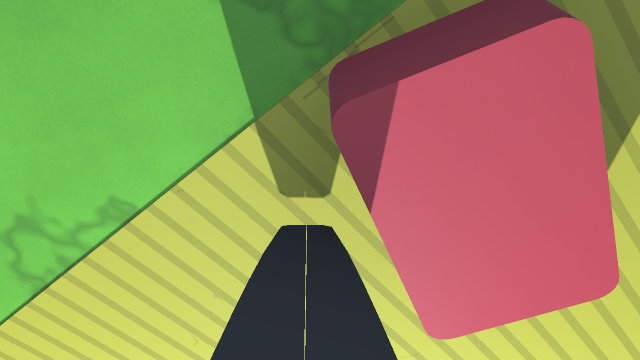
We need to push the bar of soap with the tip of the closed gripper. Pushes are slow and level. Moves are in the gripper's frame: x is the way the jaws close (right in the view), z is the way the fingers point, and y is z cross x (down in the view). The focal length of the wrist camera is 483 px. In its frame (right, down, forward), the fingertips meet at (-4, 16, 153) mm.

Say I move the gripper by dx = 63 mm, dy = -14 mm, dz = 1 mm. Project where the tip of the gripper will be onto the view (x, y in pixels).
(515, 196)

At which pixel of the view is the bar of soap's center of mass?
(477, 185)

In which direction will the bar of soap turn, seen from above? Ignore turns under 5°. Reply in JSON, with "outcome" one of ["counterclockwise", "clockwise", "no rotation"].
{"outcome": "counterclockwise"}
